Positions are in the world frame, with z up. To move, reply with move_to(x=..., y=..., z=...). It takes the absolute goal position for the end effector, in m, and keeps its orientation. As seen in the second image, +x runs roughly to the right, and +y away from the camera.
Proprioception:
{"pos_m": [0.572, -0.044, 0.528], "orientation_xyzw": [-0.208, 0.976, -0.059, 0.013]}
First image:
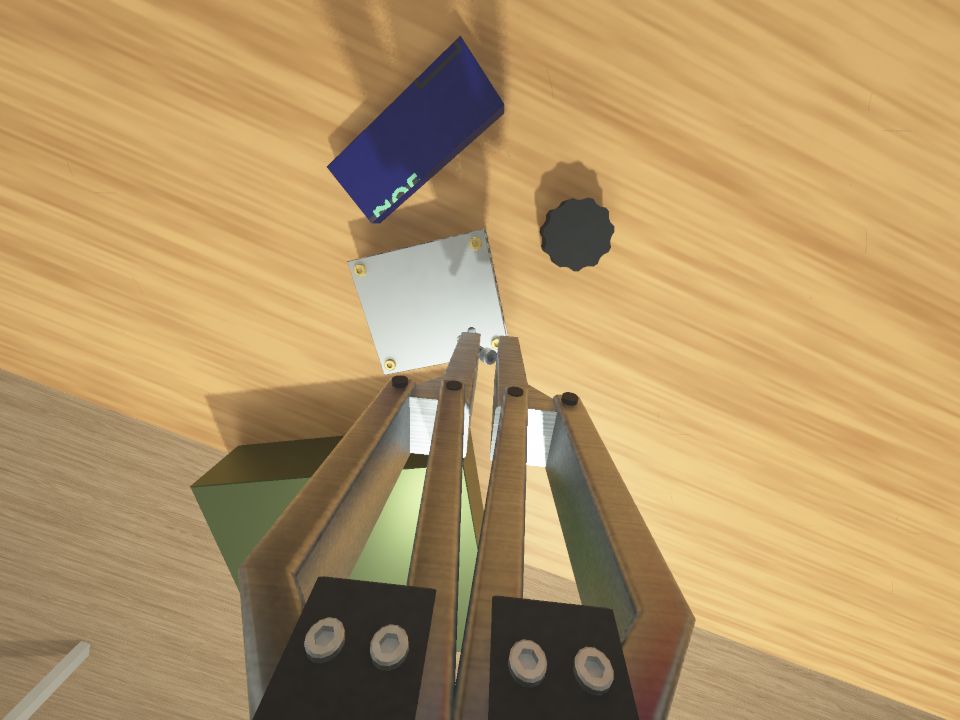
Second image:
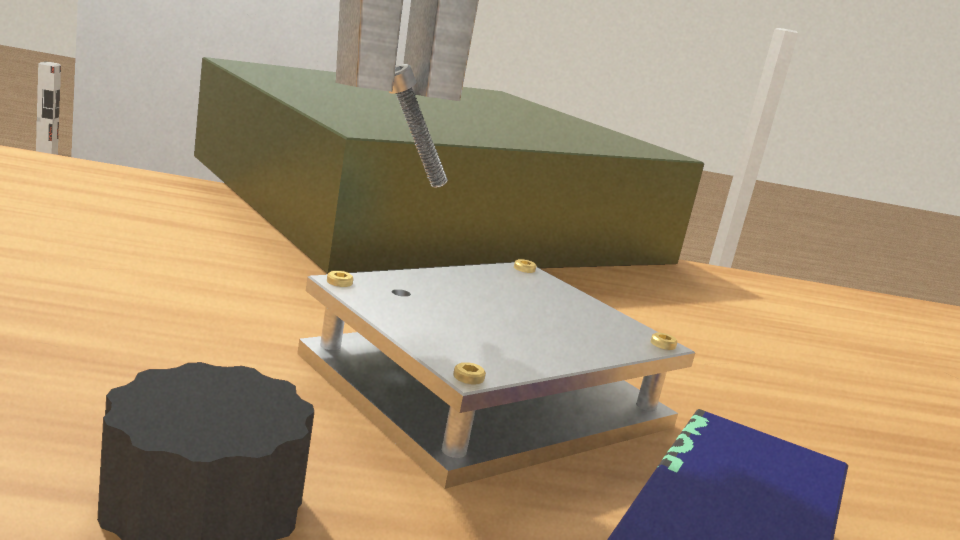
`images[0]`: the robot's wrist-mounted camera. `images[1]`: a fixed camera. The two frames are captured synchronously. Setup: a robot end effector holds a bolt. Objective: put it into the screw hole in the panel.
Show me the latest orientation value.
[-0.208, 0.976, -0.059, 0.013]
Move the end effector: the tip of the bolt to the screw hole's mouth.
move_to(x=0.567, y=-0.042, z=0.500)
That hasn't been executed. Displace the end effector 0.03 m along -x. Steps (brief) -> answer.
Now at [0.572, -0.044, 0.528]
Move by [-0.030, 0.000, 0.000]
x: 0.572 - 0.030 = 0.542
y: -0.044 + 0.000 = -0.044
z: 0.528 + 0.000 = 0.528
Final answer: move_to(x=0.542, y=-0.044, z=0.528)
